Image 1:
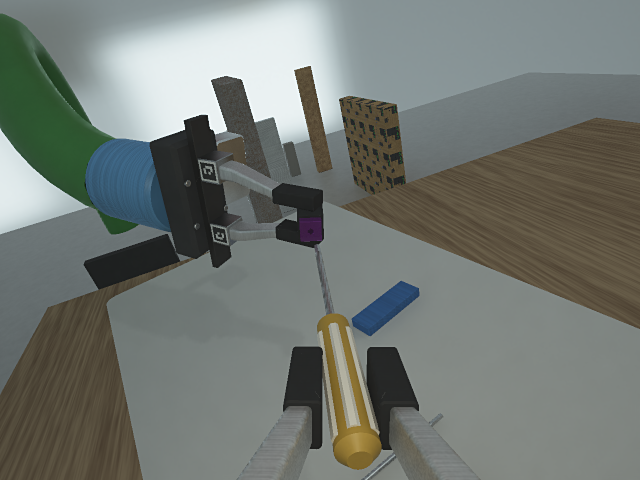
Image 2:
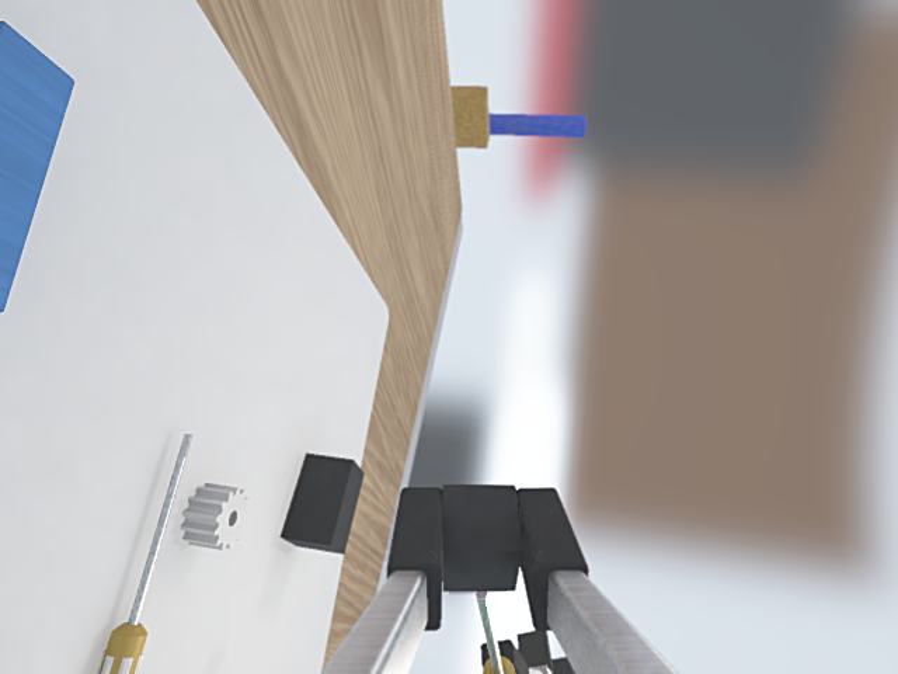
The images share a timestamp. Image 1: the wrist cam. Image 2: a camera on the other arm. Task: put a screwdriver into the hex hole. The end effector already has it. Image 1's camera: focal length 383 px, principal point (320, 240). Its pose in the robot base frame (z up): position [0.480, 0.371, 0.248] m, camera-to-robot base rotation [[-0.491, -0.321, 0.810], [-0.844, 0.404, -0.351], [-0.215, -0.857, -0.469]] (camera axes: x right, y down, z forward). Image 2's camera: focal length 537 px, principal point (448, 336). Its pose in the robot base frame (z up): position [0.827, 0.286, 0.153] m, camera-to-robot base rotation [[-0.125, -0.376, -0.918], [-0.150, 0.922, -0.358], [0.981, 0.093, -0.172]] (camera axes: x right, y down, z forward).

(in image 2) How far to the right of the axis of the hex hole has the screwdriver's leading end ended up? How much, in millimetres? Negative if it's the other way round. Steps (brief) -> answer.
Leading end at (481, 593), hex hole at (477, 568)
Gap along the axis ≈ 21.3 mm
Pushed straight in, it lands at (484, 556)
Its miss has a component of 6.5 px to the right
Scale that way ≈ 3.92 px/mm
Offset = 6.5 / 3.92 = 1.7 mm
=> 1.7
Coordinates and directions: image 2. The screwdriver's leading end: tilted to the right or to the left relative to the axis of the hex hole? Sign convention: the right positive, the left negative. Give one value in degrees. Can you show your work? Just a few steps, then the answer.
Leading end at (481, 593)
50 mm back along its center line: (493, 651)
If it were straight, that would be at (475, 660)
The difference has a component of 17.3 px to the right
At about 2.91 px/mm, that's 17.3 / 2.91 = 5.9 mm
Its back end leans asin(5.9 / 50) = 7° that way, so its leading end points to the left
=> -7
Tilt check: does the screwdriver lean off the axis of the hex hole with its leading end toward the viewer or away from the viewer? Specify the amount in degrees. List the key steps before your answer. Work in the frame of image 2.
Leading end at (481, 593)
50 mm back along its center line: (493, 651)
If it were straight, that would be at (475, 660)
The difference has a component of 10.7 px away from the viewer
At about 3.16 px/mm, that's 10.7 / 3.16 = 3.4 mm
Its back end leans asin(3.4 / 50) = 4° that way, so its leading end points toward the viewer
=> 4° toward
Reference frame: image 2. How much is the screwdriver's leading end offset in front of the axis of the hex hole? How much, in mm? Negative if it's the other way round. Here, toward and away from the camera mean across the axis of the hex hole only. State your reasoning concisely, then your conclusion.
Image 2: leading end at (481, 593), hex hole at (477, 568)
Image 1: leading end at (316, 246), hex hole at (310, 231)
Let g be the gap along the axis, d the offset away from image 2's camera, and s the offset to the right in image 2
s ≈ 1.6 mm
In image 2 it looks 6.6 mm out along the axis: 0.45 g - 0.89 d + 0.01 s = 6.6
In image 1 it looks 3.2 mm across the axis (right is positive): 0.99 d - 0.12 s = 3.2
Solving: g = 21.4 mm, d = 3.4 mm
=> -3.4
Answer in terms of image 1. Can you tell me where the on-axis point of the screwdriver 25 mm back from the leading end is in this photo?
(320, 266)
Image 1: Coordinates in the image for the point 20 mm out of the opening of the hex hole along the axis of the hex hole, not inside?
(311, 248)
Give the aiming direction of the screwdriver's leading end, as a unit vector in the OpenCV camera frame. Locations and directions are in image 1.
[-0.09, -0.39, 0.92]
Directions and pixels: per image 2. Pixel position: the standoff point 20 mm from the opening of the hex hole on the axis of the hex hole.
(474, 603)
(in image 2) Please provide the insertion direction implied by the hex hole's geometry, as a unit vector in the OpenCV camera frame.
[0.00, -0.76, -0.64]
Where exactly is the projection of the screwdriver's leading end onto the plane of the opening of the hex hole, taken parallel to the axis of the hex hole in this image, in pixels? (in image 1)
(315, 228)
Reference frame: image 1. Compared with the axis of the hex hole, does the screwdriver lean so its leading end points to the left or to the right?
left
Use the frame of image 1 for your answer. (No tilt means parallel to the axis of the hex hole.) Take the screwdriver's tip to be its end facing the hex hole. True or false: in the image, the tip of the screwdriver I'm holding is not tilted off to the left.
False
